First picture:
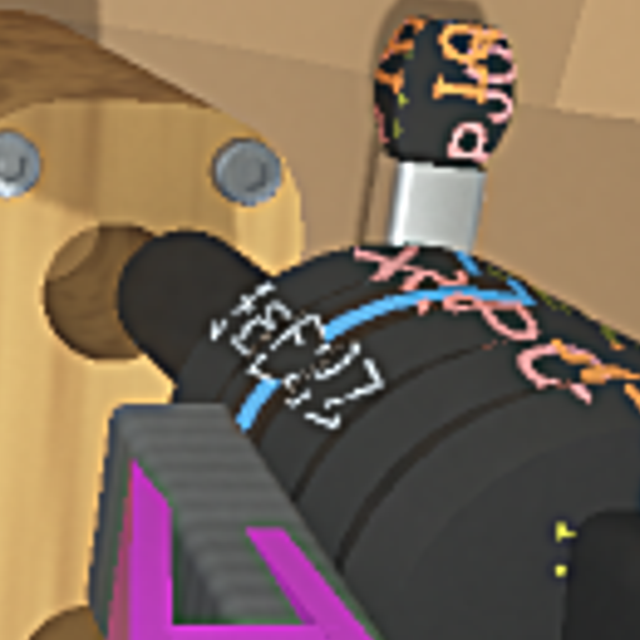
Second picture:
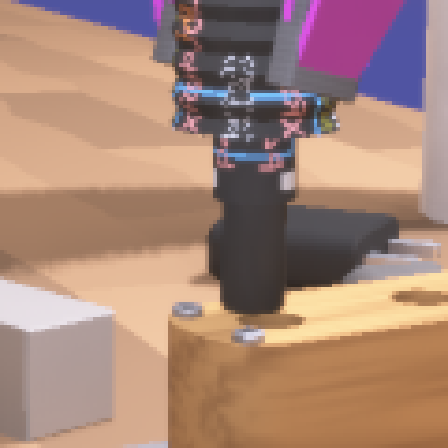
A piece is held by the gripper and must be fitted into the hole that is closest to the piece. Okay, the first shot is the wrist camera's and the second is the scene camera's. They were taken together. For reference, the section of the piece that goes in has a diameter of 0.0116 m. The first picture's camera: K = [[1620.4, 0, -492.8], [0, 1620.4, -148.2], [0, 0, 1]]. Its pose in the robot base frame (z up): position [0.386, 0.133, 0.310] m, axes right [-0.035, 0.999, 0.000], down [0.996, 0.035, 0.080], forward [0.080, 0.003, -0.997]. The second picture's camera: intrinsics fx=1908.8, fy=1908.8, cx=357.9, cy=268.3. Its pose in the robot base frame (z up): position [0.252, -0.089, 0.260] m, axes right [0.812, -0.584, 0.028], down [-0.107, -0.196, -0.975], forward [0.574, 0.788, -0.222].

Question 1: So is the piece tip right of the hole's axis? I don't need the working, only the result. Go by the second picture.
no
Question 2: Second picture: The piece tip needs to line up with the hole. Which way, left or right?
right
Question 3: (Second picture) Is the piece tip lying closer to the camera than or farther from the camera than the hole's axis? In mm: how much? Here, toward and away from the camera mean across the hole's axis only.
farther, 4.1 mm
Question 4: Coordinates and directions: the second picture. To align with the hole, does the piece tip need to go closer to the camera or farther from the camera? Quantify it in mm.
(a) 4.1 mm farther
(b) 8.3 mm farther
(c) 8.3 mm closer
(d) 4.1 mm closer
d
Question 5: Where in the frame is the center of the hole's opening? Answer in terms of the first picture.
(114, 293)
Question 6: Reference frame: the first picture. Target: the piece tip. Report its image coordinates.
(182, 294)
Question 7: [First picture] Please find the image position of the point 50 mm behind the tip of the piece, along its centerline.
(555, 611)
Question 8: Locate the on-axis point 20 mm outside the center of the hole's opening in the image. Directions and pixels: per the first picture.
(216, 389)
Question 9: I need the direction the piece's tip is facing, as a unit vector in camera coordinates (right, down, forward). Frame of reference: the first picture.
[0.01, -0.07, 1.00]
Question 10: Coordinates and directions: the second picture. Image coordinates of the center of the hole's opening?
(271, 319)
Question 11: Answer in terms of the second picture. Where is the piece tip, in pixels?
(252, 306)
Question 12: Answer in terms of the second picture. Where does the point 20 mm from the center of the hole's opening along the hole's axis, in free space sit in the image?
(273, 209)
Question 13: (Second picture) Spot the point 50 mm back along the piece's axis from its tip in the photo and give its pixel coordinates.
(256, 27)
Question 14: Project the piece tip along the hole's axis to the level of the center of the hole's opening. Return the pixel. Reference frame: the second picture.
(252, 313)
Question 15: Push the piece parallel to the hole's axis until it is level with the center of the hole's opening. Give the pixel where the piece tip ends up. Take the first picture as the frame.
(175, 289)
